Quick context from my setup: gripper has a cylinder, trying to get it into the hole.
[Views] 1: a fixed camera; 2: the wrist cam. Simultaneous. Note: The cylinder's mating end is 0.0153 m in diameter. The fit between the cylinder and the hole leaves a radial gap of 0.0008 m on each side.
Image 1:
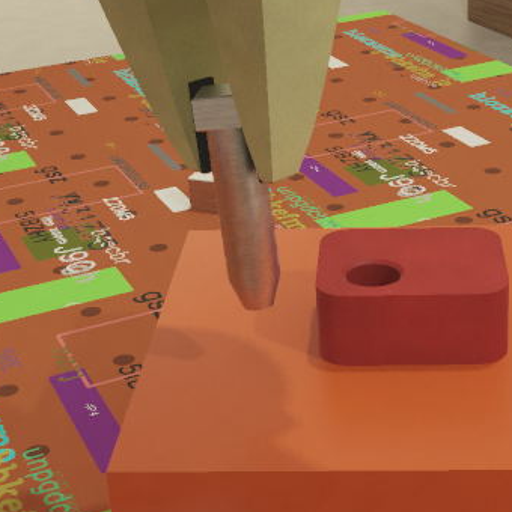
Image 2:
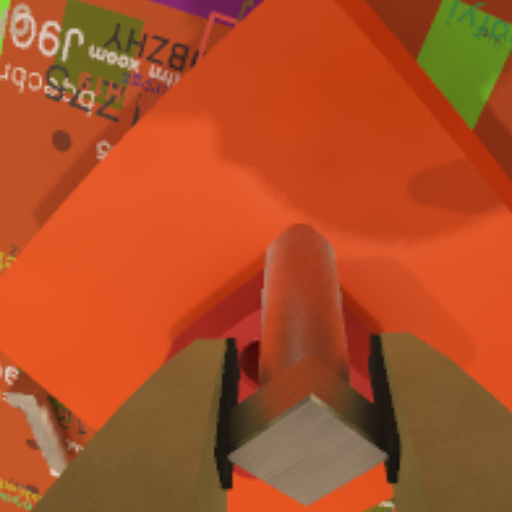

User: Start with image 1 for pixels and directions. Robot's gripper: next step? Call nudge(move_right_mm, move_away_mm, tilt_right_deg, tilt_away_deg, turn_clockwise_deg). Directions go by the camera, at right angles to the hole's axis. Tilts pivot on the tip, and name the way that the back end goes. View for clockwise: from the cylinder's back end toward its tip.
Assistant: nudge(34.7, 21.1, 4, -7, 0)
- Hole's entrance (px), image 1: (372, 272)
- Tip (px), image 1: (258, 304)
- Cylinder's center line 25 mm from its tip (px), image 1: (247, 223)
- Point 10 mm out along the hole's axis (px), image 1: (372, 242)
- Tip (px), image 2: (299, 240)
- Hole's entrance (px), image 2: (270, 367)
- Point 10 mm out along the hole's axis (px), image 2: (264, 391)
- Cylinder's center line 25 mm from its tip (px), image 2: (301, 303)
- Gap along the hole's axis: 1.7 mm
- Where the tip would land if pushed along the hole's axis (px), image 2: (300, 237)
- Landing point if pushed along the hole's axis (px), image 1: (258, 309)
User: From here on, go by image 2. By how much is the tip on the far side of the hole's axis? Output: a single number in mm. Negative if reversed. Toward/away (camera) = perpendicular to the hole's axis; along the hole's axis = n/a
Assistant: -40.5
